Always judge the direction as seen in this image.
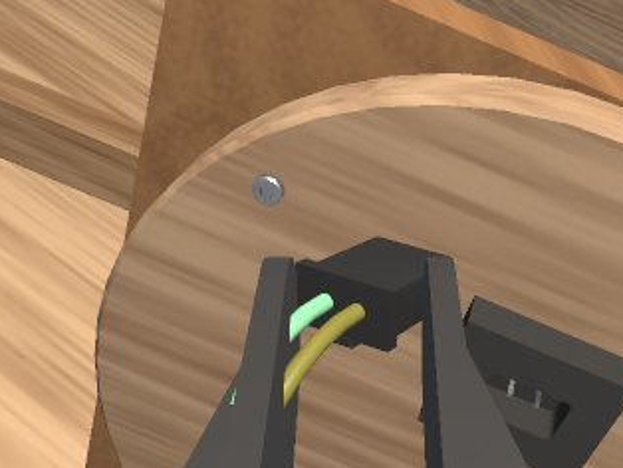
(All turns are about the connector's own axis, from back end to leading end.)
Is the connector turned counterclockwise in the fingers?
No
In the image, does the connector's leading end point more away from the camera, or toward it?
Away
